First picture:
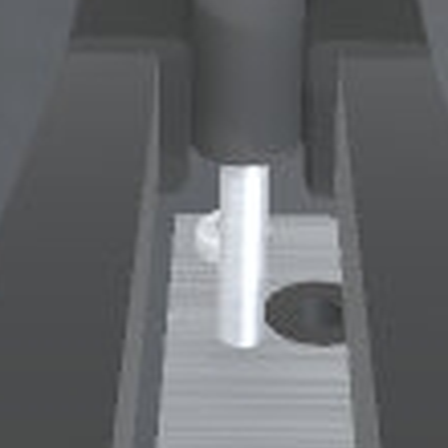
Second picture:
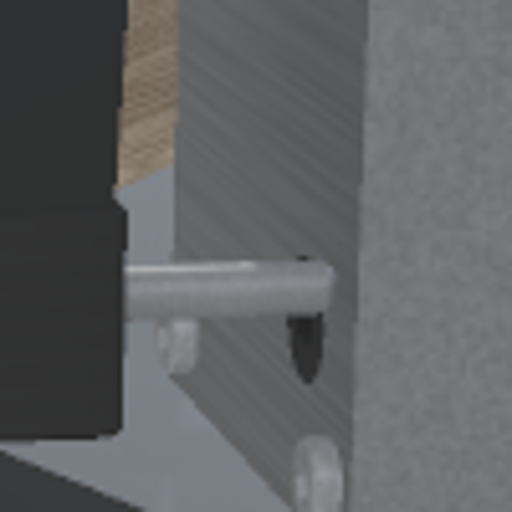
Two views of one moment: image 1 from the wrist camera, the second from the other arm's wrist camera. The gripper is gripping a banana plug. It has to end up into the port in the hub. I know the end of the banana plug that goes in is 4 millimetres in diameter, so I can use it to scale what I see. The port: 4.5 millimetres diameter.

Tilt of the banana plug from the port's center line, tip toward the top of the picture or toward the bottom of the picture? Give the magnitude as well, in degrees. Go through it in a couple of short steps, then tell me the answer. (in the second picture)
Tip at [330, 286]
10 mm back along its center line: [197, 291]
If it were straight, that would be at [197, 290]
The difference has a component of 1.0 px toward the bottom of the picture
At about 13.71 px/mm, that's 1.0 / 13.71 = 0.1 mm
Its back end leans asin(0.1 / 10) = 1° that way, so its tip points toward the top of the picture
So: 1° up
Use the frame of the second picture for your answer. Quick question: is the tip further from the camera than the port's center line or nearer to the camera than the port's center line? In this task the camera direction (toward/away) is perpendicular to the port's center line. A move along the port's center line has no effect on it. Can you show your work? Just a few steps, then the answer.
The second picture: tip at [330, 286], port at [305, 320]
The first picture: tip at [240, 339], port at [319, 313]
Let g be the gap along the axis, d the offset away from the second picture's camera, and s the offset downward in the second picture
s ≈ -2.5 mm
In the second picture it looks -1.9 mm out along the axis: 0.96 g + 0.27 d = -1.9
In the first picture it looks -6.5 mm across the axis (right is positive): 0.95 d - 0.31 s = -6.5
Solving: g = 0.2 mm, d = -7.7 mm
So: nearer
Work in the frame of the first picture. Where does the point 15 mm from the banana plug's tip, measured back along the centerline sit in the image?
[245, 174]
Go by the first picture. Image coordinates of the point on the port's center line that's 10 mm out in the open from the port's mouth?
[323, 206]
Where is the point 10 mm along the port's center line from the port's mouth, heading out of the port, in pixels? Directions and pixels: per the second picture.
[175, 324]
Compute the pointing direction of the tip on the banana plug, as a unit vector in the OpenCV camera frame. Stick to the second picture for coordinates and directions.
[0.89, -0.06, 0.45]
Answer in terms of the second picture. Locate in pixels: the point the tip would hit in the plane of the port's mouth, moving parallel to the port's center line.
[332, 286]
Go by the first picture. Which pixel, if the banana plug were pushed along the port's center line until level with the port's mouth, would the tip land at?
[240, 341]
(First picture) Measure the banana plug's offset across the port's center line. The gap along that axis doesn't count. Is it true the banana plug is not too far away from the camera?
Yes
